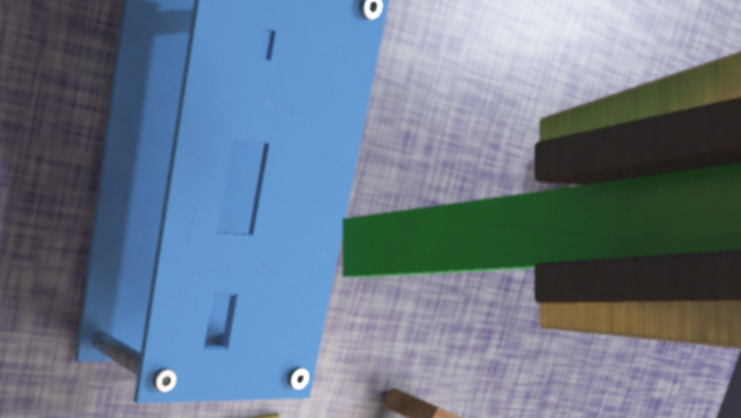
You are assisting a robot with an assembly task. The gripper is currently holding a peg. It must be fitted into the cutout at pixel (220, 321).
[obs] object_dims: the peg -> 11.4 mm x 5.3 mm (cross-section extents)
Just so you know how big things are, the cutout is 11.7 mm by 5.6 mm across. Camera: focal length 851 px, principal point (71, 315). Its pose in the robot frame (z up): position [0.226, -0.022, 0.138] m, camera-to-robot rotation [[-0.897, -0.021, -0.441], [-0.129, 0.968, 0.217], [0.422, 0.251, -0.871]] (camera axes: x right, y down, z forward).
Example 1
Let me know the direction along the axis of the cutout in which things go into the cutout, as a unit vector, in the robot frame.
[0.00, 0.00, -1.00]
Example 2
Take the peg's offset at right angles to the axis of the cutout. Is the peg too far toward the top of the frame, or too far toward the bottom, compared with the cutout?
Too far toward the top
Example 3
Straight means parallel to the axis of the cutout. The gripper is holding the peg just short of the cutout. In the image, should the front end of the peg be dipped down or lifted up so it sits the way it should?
up
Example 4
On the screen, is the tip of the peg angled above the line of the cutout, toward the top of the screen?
No
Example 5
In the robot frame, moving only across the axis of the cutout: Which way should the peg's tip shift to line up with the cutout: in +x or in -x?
+x
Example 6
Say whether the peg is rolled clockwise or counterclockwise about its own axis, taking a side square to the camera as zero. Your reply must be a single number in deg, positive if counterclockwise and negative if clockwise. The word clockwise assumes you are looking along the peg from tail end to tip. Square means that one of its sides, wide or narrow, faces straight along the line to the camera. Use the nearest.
-6
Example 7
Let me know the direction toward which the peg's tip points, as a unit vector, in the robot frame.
[0.01, 0.25, -0.97]
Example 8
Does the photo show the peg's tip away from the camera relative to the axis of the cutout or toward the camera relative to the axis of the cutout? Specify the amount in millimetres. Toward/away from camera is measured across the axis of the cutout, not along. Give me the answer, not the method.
Away, 5.2 mm
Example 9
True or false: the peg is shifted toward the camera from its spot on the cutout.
False
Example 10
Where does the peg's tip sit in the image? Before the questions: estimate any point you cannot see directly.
(351, 248)
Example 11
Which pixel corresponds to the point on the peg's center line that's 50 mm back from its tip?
(610, 223)
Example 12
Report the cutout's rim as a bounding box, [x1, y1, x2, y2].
[205, 295, 235, 347]
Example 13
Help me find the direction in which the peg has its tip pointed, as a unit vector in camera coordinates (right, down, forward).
[-0.45, 0.00, 0.89]
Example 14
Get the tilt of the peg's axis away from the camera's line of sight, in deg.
45°
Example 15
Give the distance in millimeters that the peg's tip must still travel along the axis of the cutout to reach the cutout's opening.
23.7 mm
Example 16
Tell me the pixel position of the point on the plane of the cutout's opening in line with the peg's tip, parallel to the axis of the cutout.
(274, 228)
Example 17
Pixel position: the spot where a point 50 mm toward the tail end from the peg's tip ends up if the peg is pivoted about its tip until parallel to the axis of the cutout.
(595, 311)
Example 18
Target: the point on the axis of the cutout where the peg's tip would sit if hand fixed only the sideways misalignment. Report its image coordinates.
(289, 353)
